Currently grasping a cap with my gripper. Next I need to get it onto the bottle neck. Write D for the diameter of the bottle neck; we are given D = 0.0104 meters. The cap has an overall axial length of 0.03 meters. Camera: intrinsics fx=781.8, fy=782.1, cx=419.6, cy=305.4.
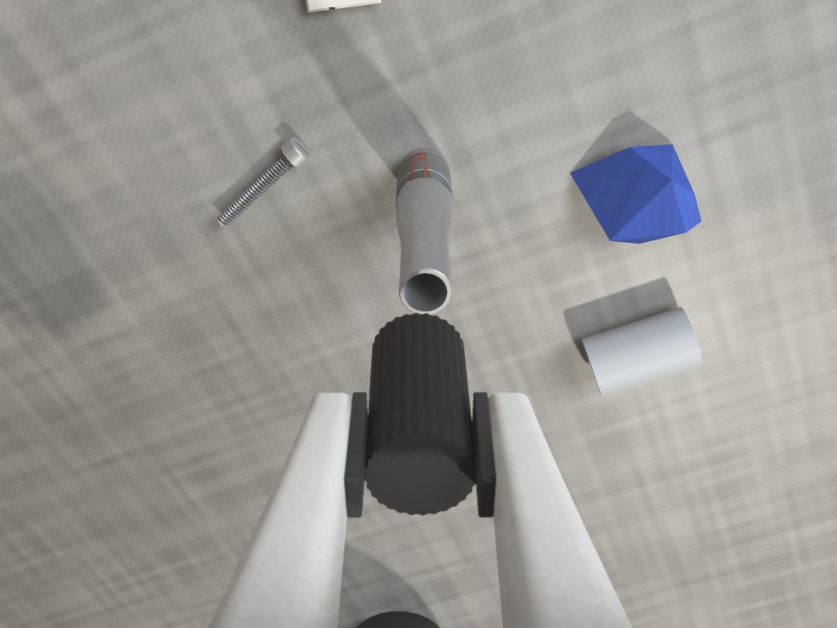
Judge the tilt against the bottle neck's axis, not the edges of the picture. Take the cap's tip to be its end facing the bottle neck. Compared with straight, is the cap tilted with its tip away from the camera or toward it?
It's tilted with its tip toward the camera.

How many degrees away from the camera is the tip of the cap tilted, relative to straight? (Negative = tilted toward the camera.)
-4°

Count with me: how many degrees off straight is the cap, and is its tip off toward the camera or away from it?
4 degrees, toward the camera.

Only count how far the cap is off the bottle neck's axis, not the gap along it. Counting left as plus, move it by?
-1.4 mm

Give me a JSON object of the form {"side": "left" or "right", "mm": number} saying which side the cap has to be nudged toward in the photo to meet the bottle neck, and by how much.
{"side": "right", "mm": 1.4}

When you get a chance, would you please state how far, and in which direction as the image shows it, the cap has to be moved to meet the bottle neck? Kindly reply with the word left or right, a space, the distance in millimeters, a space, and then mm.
right 1.4 mm

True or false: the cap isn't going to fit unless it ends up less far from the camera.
True
